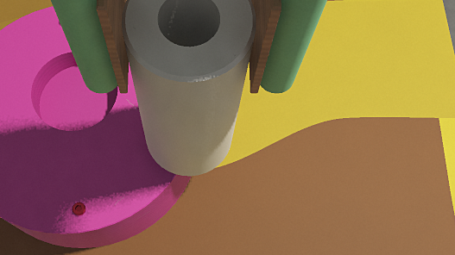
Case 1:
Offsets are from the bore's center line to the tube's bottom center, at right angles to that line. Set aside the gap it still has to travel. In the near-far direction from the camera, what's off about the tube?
It's too near the camera.
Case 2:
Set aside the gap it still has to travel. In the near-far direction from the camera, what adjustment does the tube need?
Move it farther from the camera.
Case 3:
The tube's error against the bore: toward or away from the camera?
Toward
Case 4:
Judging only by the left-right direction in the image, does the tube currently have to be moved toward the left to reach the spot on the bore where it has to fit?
Yes
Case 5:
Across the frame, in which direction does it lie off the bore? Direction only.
right
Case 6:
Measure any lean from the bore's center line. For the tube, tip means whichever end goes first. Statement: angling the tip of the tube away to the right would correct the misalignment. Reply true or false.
true
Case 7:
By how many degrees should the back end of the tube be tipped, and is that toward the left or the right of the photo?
2°, toward the left.
